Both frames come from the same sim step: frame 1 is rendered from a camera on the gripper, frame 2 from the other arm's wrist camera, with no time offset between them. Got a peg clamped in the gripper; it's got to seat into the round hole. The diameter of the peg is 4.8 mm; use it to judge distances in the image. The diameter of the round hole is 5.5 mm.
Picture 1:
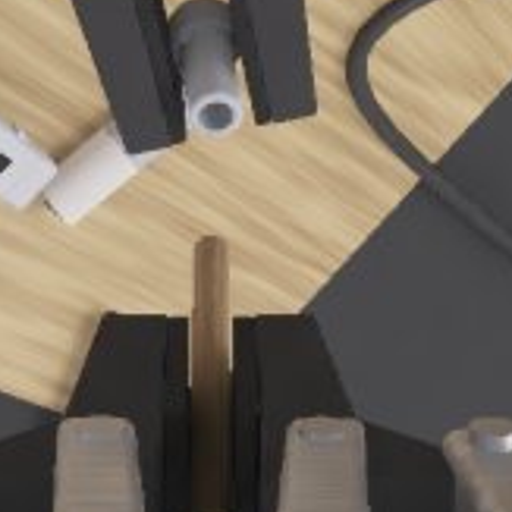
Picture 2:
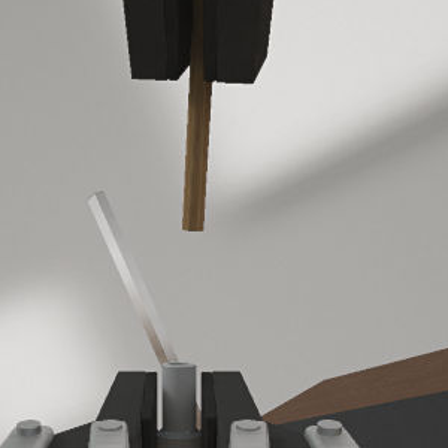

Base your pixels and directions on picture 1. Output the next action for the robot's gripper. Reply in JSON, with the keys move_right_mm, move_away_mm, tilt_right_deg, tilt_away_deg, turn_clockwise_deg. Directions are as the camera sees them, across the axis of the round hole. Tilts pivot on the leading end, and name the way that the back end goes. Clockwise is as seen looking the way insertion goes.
{"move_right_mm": 3.2, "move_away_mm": 2.0, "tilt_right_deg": 4, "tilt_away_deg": 12, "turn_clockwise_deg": 0}
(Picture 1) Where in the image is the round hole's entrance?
(216, 116)
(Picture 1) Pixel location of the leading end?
(211, 250)
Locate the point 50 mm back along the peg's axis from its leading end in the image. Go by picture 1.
(210, 497)
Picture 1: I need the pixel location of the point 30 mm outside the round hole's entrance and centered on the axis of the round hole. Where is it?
(236, 256)
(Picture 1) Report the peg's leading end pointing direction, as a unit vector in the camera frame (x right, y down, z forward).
[0.01, -0.61, 0.79]
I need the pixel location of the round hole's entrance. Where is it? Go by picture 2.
(179, 363)
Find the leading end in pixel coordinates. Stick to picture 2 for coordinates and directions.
(192, 229)
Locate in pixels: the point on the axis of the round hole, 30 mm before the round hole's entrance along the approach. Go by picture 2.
(179, 231)
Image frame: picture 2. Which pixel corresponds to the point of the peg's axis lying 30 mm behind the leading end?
(200, 80)
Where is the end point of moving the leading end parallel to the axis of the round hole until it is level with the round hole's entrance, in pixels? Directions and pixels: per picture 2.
(192, 365)
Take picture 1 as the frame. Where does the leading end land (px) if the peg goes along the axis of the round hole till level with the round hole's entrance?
(193, 109)
